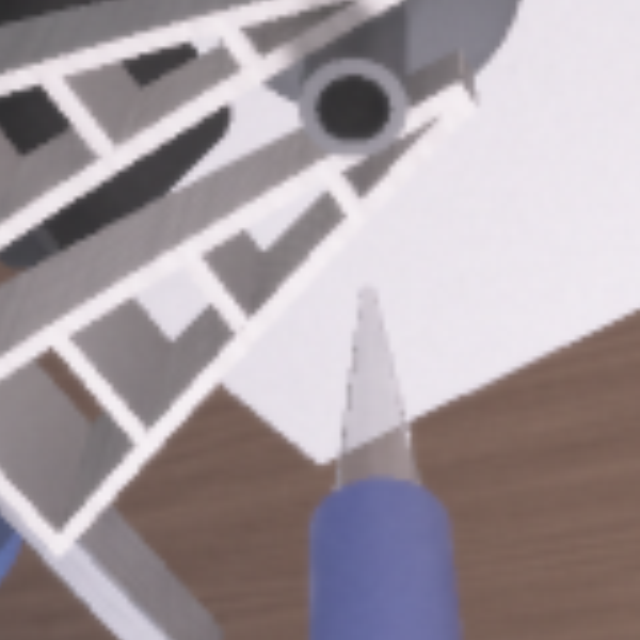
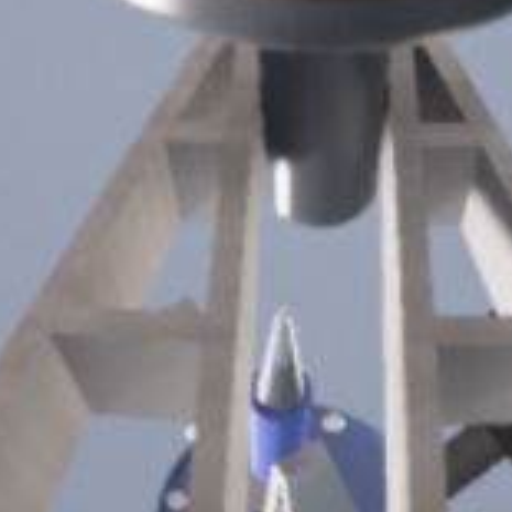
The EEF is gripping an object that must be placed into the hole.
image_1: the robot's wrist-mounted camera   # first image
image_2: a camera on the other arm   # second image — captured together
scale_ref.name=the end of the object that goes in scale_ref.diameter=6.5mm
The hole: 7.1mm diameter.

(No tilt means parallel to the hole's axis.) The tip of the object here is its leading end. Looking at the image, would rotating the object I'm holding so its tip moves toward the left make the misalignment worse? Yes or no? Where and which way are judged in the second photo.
No
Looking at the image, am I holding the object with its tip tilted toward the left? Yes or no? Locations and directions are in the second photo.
No
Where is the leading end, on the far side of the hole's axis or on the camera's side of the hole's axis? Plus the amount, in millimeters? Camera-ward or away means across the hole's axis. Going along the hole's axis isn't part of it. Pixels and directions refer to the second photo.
camera's side, 0.2 mm
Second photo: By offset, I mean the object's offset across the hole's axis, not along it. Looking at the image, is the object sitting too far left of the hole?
Yes
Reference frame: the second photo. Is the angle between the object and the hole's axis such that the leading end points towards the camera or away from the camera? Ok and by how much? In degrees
towards, 1°
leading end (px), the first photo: (368, 292)
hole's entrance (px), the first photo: (353, 109)
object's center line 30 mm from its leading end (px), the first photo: (380, 535)
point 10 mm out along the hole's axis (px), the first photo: (350, 153)
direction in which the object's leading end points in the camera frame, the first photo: [-0.03, -0.69, 0.72]
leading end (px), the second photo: (283, 310)
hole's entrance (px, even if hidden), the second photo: (322, 179)
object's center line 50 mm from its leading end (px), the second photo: (278, 432)
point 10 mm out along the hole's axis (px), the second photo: (321, 232)
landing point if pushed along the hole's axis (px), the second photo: (275, 182)
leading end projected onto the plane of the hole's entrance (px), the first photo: (372, 145)
